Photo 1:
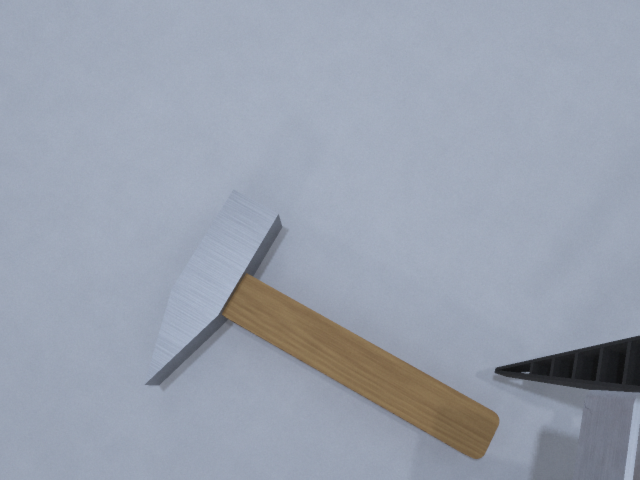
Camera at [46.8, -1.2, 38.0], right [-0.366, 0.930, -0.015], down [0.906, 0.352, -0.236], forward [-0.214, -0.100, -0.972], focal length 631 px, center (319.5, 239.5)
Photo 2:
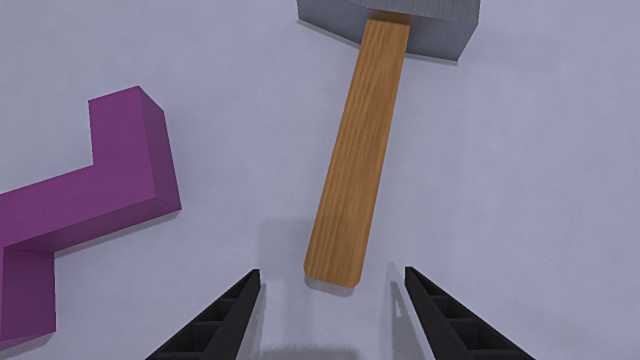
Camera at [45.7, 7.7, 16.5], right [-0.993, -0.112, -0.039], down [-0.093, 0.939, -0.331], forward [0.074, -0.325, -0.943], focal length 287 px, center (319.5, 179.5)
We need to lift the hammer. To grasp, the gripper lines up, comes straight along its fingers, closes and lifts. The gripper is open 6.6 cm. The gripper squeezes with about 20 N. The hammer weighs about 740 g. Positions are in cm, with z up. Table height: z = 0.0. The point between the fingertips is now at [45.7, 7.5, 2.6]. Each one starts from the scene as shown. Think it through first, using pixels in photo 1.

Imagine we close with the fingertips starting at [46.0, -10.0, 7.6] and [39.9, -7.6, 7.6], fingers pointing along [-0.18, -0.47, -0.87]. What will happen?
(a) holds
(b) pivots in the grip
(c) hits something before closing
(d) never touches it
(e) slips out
Open fingertips: [167, 311] and [261, 214]
Their height above the table: 7.6 cm
Way in: clear.
Between the pads: nothing. They close 5.0 cm short of it.
Answer: d

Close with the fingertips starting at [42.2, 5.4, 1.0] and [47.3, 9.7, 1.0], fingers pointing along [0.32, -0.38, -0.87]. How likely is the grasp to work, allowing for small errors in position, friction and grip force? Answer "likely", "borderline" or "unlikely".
Open fingertips: [466, 361] and [510, 476]
Their height above the table: 1.0 cm
Way in: clear.
The fingers overlap it by 1.3 cm from their tips.
They meet a corner or a slope.
That's too steep for friction to hold.
Answer: unlikely
